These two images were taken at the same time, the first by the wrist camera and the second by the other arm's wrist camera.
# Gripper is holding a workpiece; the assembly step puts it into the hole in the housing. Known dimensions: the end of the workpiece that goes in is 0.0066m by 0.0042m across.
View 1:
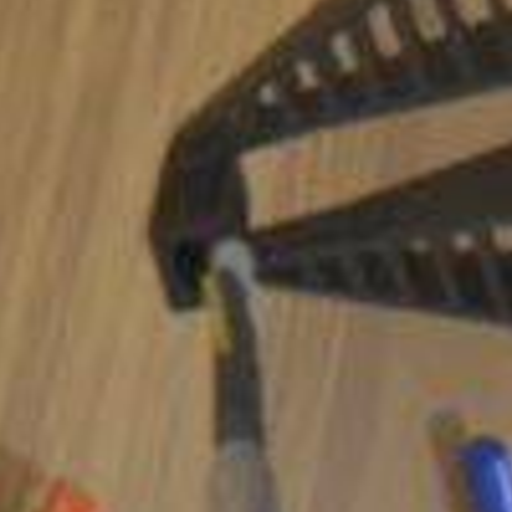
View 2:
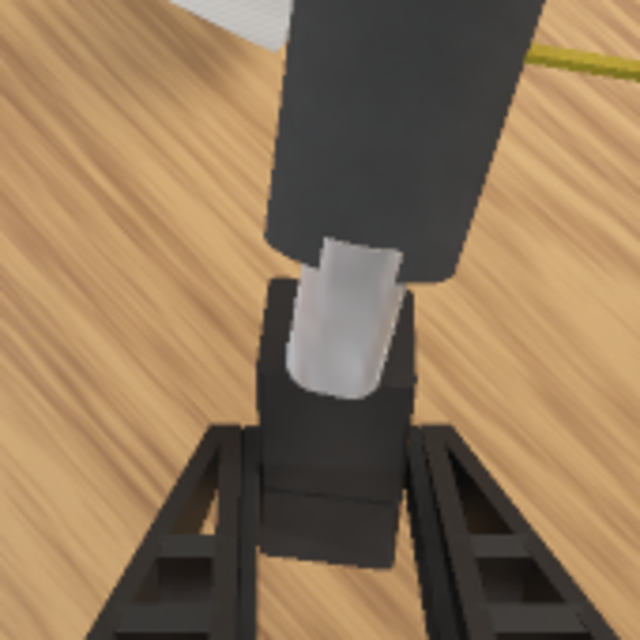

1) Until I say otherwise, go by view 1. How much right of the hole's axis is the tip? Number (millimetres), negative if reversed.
4

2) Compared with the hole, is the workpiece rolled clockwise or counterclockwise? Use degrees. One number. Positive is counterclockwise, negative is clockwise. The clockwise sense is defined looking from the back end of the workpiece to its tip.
-3

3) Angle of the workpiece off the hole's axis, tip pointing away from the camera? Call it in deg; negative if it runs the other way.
7

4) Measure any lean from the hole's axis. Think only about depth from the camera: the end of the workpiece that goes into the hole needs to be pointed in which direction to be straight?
Toward the camera

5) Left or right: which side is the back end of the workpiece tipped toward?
Right

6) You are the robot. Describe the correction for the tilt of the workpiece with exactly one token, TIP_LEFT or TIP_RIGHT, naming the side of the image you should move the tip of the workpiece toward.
TIP_RIGHT

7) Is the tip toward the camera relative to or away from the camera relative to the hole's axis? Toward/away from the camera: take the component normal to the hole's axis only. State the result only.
Toward

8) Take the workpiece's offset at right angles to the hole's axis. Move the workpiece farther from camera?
Yes
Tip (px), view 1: (233, 266)
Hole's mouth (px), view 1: (194, 266)
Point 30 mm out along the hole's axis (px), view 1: (167, 442)
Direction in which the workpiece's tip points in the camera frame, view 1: [0.05, -0.24, 0.97]
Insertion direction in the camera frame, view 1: [0.11, -0.35, 0.93]
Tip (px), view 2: (332, 368)
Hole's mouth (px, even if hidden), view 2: (338, 328)
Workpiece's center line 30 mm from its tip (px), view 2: (409, 27)
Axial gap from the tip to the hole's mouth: 1 mm
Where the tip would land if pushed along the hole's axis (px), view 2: (332, 380)
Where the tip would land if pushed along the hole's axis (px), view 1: (233, 260)

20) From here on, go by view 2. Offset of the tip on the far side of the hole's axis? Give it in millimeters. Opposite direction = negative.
-4

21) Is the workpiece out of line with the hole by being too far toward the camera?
Yes
